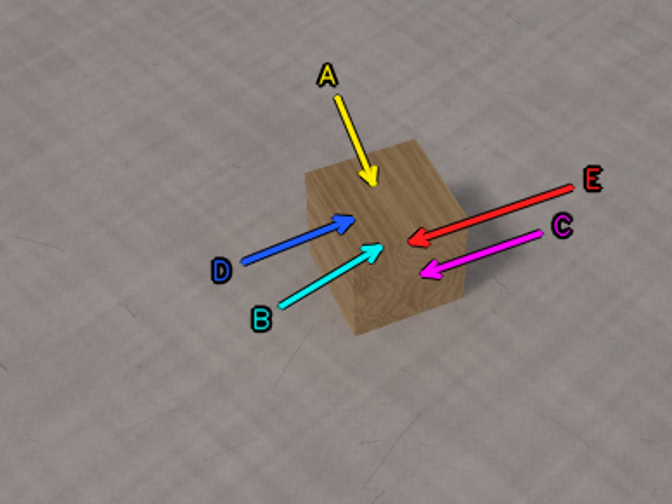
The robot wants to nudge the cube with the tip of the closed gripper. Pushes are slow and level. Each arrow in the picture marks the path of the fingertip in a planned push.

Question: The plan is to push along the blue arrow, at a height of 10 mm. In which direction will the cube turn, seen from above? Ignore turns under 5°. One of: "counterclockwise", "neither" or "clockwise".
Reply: clockwise
